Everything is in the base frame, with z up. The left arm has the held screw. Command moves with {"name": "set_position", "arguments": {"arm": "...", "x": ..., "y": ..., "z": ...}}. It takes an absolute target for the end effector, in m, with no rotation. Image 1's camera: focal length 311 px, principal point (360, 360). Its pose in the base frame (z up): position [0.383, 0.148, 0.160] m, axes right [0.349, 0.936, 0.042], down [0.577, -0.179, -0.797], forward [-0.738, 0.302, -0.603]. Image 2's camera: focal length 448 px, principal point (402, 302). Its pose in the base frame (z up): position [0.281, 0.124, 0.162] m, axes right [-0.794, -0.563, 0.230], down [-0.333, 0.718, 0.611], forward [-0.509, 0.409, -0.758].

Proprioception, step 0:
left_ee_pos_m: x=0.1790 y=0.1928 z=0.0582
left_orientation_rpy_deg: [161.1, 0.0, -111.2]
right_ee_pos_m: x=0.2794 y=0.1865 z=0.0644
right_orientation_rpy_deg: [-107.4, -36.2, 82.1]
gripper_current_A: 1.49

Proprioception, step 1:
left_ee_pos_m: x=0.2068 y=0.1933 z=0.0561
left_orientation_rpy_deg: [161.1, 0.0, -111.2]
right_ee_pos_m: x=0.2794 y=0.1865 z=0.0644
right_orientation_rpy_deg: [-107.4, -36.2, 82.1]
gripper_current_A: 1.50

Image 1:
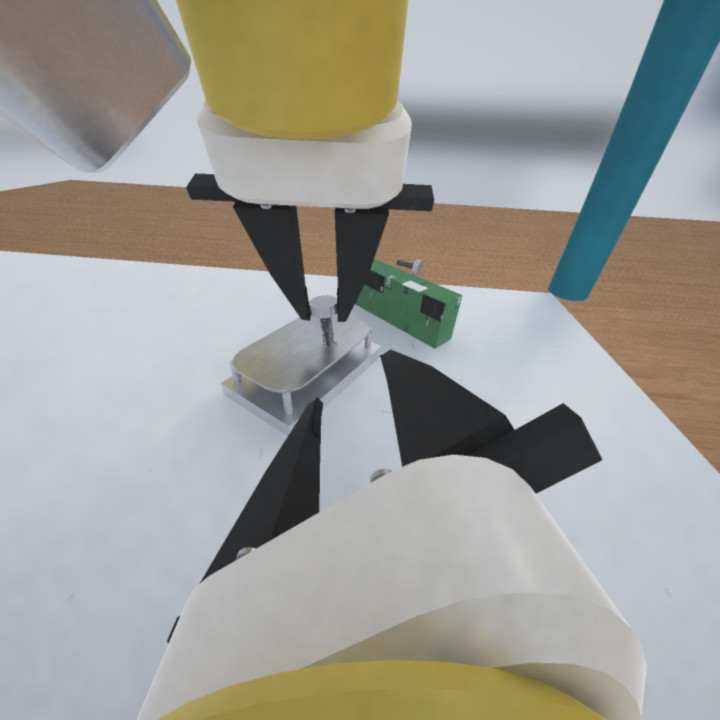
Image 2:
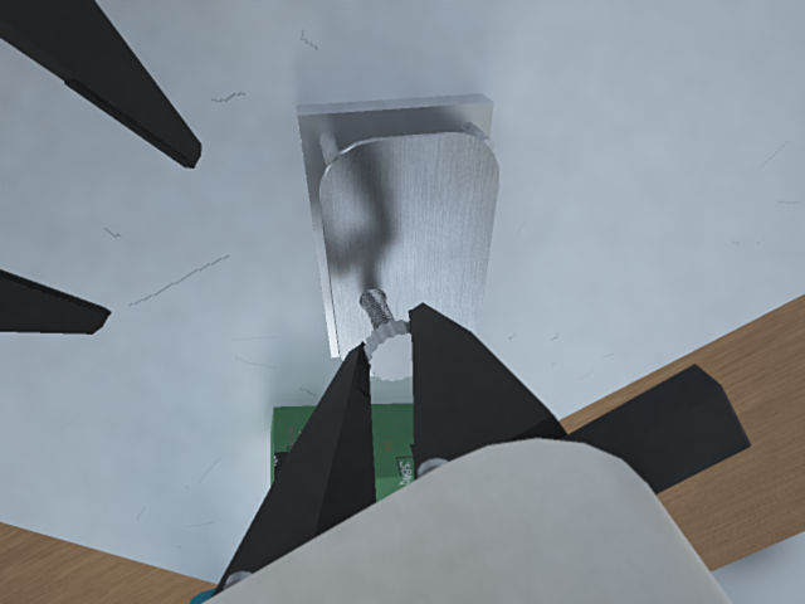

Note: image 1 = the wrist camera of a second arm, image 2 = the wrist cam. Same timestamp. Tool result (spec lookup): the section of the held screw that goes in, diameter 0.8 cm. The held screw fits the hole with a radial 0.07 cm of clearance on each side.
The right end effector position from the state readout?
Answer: x=0.2794 y=0.1865 z=0.0644
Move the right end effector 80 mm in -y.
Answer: {"name": "set_position", "arguments": {"arm": "right", "x": 0.2794, "y": 0.1065, "z": 0.0644}}
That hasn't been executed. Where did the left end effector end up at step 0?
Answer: x=0.1790 y=0.1928 z=0.0582
